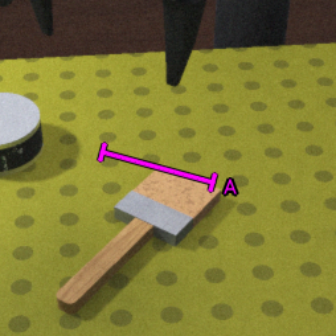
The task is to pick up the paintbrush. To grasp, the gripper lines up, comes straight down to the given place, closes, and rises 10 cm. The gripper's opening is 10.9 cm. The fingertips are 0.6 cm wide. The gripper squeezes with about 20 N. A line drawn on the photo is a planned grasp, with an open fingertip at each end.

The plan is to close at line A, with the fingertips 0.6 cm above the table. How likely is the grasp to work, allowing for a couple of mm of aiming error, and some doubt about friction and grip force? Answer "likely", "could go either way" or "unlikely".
unlikely
